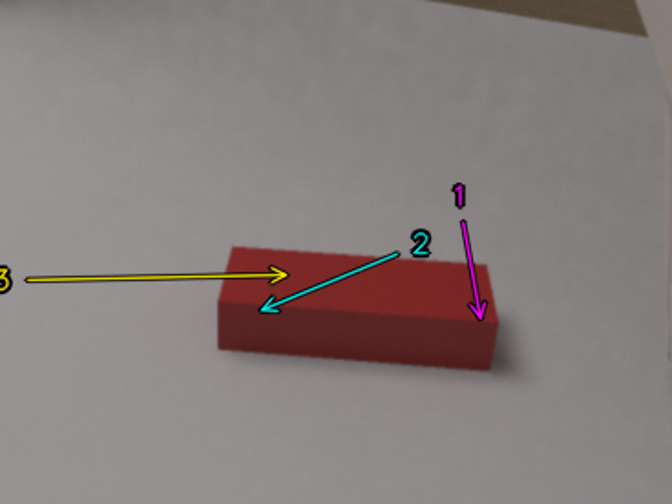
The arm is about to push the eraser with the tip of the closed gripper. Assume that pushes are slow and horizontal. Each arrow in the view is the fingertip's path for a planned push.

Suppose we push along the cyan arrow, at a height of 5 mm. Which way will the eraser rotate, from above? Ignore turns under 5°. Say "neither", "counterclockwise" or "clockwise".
counterclockwise
